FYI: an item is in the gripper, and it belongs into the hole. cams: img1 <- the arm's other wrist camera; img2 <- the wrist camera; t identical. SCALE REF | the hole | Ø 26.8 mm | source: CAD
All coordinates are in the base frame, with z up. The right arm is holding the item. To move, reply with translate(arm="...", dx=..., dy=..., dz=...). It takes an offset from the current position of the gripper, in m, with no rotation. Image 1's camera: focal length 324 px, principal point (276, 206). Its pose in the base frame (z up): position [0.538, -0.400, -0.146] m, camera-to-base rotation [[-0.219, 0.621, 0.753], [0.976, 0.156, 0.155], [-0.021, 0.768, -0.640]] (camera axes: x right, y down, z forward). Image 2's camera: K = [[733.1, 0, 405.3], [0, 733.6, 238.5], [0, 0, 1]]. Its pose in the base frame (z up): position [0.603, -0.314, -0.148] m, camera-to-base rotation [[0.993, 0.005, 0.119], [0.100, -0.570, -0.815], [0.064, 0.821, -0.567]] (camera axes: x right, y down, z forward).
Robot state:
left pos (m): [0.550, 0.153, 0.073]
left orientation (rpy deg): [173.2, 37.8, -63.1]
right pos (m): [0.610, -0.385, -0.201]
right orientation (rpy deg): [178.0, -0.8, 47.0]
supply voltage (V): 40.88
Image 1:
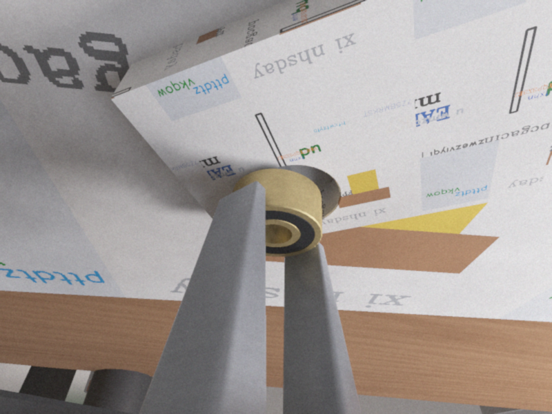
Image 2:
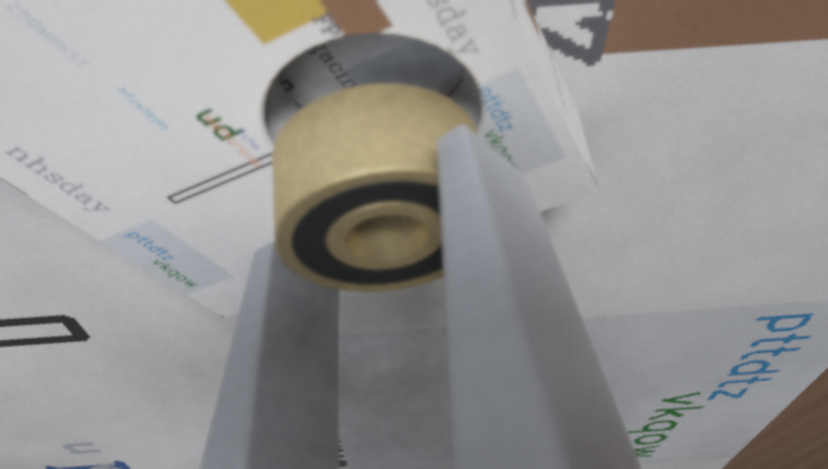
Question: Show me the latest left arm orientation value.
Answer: [173.2, 37.8, -63.1]
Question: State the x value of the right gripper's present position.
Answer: 0.610
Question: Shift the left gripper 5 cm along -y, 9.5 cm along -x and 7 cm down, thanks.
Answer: translate(arm="left", dx=-0.095, dy=-0.050, dz=-0.070)
